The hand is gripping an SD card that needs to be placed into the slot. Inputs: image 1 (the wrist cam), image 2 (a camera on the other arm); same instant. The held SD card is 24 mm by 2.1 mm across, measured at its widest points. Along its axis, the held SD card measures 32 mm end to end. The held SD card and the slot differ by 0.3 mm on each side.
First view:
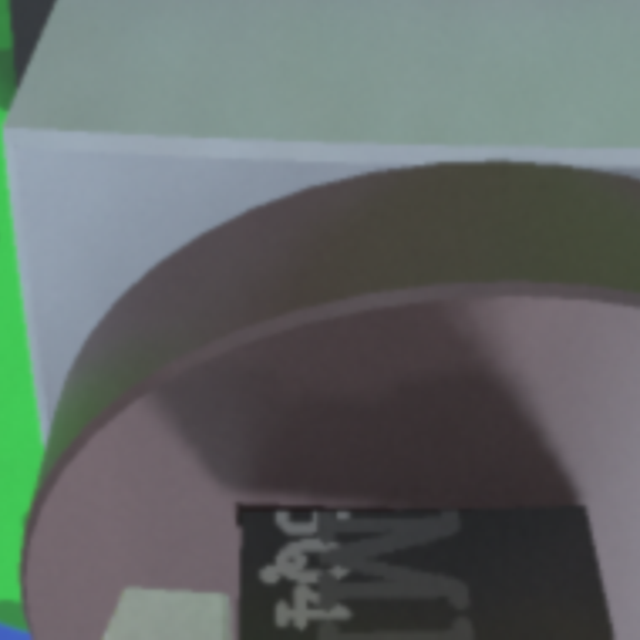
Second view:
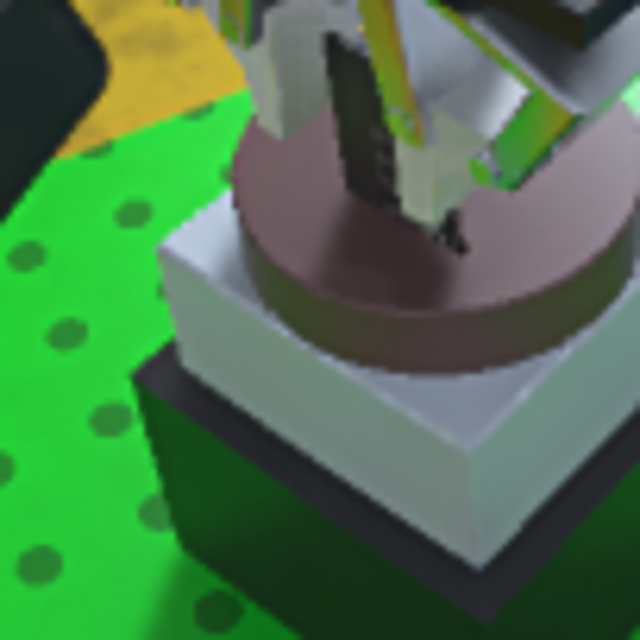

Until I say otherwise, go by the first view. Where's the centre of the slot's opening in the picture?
[408, 520]
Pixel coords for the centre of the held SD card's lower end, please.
[414, 518]
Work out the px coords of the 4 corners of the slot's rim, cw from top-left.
[234, 502], [583, 508], [579, 532], [235, 527]
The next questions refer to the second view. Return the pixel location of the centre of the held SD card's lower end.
[403, 217]
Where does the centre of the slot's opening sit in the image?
[409, 218]
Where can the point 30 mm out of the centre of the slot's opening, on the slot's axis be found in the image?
[396, 74]
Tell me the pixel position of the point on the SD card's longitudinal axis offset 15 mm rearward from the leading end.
[393, 146]
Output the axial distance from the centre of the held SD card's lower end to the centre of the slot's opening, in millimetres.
0.7 mm
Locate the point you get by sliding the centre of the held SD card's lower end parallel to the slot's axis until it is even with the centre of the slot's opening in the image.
[404, 220]
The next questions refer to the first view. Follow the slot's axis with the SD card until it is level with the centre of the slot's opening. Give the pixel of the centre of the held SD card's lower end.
[414, 511]
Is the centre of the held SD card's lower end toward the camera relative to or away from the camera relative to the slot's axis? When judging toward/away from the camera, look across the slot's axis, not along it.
Toward
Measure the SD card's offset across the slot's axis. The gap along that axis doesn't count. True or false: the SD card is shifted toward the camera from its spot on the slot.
True
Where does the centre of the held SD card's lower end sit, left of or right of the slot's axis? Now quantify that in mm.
Right, 0.4 mm
